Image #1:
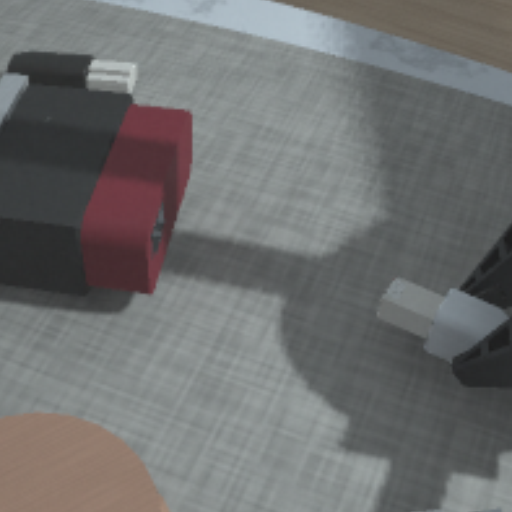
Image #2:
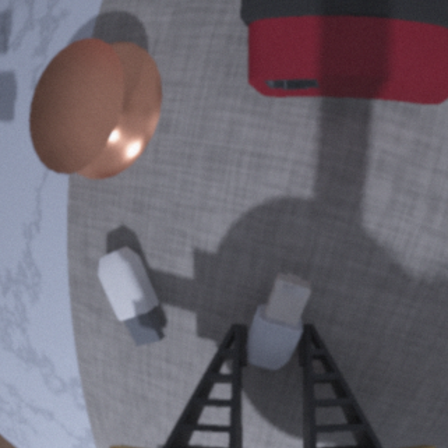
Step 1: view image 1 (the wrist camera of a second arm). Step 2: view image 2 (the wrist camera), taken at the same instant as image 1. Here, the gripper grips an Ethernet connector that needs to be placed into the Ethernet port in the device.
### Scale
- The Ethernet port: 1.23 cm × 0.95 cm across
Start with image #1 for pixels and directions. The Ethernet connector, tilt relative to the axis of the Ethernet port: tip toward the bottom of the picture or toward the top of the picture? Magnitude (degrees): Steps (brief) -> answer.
Tip at [385, 296]
20 mm back along its center line: [454, 325]
If it were straight, that would be at [458, 307]
The difference has a component of 17.8 px toward the bottom of the picture
At about 3.76 px/mm, that's 17.8 / 3.76 = 4.7 mm
Its tail end leans asin(4.7 / 20) = 14° that way, so its tip points toward the top of the picture
Final answer: up, 14 degrees

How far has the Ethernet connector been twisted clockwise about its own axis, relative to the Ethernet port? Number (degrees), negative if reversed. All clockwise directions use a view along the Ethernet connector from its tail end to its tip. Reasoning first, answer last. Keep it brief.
Across its tip, its midline runs from [382, 308] to [389, 283]
Matched to the Ethernet port, that would run from [383, 306] to [388, 285]
So it's rolled about 12° clockwise
Final answer: +12

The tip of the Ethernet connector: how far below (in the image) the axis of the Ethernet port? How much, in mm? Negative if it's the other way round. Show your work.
Tip at [385, 296], Ethernet port at [157, 228]
Gap along the axis ≈ 62.0 mm
Pushed straight in, it lands at [159, 262]
Its miss has a component of 32.8 px toward the bottom of the picture
Scale that way ≈ 3.73 px/mm
Offset = 32.8 / 3.73 = 8.8 mm
Final answer: +8.8

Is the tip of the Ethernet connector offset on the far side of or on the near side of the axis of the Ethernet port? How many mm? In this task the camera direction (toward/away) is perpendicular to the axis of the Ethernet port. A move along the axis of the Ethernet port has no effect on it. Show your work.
Image #1: tip at [385, 296], Ethernet port at [157, 228]
Image #2: tip at [295, 280], Ethernet port at [292, 83]
Let g be the gap along the axis, d the offset away from image #1's camera, and s the offset downward in image #1
s ≈ 8.8 mm
In image #1 it looks 62.5 mm out along the axis: 0.98 g + 0.18 d = 62.5
In image #2 it looks 1.5 mm across the axis (right is positive): 0.79 d - 0.62 s = 1.5
Solving: g = 62.2 mm, d = 8.8 mm
Final answer: far side, 8.8 mm

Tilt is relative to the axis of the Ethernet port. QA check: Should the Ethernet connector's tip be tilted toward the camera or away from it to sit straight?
The tip should be tilted 13° toward the camera.
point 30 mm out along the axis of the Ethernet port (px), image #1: [271, 244]
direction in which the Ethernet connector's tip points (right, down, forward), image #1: [-0.86, -0.40, 0.31]
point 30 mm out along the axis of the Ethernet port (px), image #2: [292, 187]
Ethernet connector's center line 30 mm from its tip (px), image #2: [267, 349]
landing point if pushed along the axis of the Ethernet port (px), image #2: [297, 93]

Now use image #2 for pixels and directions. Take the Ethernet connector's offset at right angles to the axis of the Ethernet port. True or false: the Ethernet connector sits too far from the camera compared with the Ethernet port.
True
